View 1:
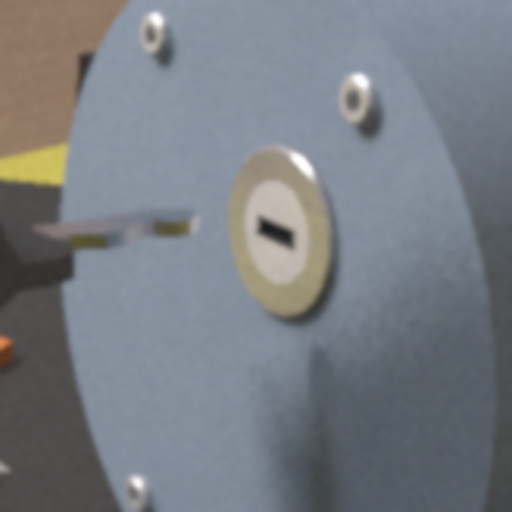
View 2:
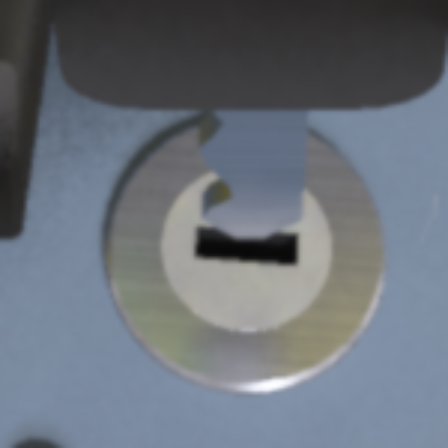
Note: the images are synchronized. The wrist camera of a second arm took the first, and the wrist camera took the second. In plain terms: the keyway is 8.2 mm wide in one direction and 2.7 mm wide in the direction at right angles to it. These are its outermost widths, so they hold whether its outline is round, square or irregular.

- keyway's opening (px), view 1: (276, 232)
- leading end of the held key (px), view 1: (194, 219)
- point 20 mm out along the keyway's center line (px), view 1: (143, 253)
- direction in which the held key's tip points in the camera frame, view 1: [0.81, -0.17, 0.57]
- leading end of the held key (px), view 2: (250, 223)
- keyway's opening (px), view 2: (246, 246)
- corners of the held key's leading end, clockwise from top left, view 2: (235, 211), (265, 211), (265, 236), (235, 236)
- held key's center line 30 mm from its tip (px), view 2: (252, 31)
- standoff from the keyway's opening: 12.7 mm
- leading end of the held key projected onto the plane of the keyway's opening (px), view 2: (245, 288)
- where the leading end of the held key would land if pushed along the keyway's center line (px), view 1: (277, 207)
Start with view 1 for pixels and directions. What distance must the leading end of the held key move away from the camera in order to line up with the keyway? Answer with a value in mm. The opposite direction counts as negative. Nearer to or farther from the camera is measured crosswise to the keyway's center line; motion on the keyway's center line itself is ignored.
1.1
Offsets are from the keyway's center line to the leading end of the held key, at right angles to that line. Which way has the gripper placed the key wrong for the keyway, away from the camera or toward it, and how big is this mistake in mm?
Toward the camera, 1.1 mm.
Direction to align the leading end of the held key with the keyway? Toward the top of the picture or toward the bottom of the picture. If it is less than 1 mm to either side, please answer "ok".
down
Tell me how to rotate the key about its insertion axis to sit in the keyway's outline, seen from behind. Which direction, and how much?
Clockwise, 4 degrees
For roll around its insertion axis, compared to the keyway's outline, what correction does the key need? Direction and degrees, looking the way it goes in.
Clockwise 4°
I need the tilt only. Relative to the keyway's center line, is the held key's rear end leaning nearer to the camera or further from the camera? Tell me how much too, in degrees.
nearer, 1°
